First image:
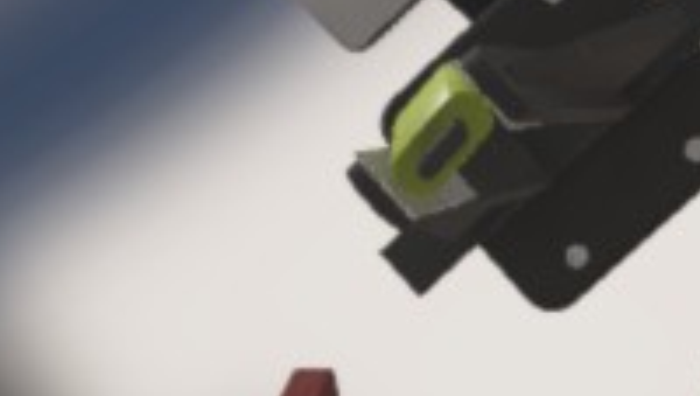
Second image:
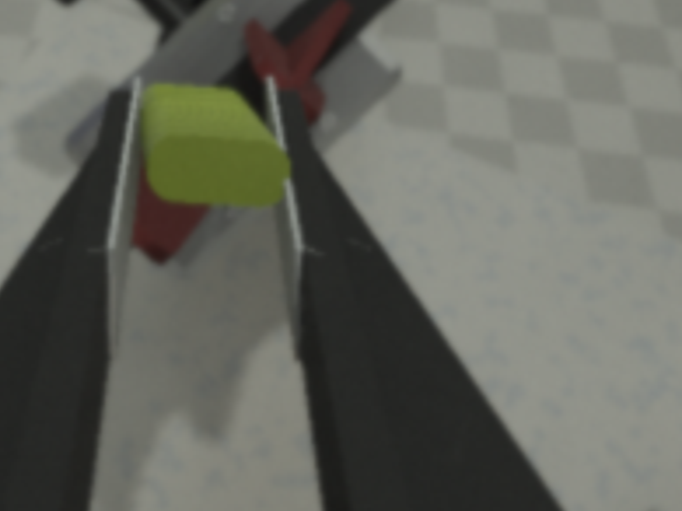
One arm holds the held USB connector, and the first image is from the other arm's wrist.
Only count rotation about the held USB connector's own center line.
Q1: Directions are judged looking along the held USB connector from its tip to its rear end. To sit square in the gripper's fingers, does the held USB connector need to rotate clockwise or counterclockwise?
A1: Clockwise
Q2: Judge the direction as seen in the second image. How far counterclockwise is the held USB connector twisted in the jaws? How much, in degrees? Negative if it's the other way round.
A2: -5
